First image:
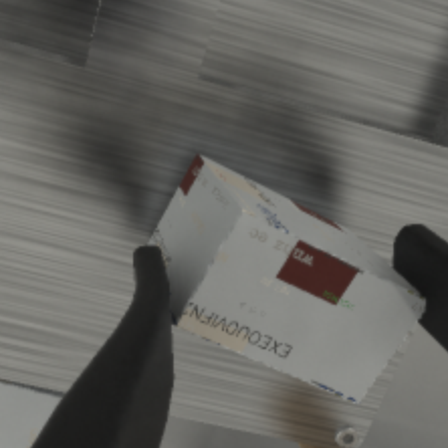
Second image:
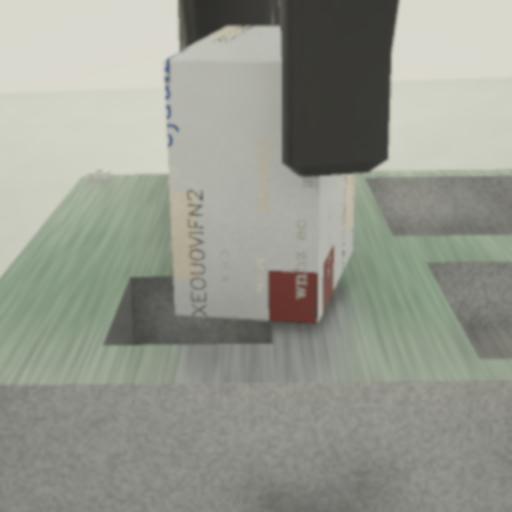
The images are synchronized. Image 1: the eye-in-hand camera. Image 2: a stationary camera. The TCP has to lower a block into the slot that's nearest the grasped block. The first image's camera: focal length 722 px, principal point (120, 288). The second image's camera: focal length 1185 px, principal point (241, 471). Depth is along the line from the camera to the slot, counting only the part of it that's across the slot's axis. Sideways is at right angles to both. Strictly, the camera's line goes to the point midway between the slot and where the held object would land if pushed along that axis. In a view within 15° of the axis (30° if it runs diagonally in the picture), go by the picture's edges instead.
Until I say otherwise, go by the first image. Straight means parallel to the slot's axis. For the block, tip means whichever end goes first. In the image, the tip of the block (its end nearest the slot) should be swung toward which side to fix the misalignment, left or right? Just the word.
right
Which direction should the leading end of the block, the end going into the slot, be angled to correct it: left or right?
right
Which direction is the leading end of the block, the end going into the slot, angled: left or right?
left
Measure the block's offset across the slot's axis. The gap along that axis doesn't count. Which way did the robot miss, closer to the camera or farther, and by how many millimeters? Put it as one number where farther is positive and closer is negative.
-16.4 mm
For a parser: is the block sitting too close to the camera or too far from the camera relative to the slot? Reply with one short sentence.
It is too close to the camera.
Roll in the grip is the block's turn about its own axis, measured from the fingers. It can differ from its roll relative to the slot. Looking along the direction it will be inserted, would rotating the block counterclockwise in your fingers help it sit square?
Yes
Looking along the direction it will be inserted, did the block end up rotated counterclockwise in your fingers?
No
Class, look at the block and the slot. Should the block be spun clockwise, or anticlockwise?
anticlockwise
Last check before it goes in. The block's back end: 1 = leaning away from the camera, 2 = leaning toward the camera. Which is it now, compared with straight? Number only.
1
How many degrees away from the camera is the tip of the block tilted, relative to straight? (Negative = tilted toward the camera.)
-3°
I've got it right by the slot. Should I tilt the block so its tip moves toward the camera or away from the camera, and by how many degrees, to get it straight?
Tip away from the camera, 3°
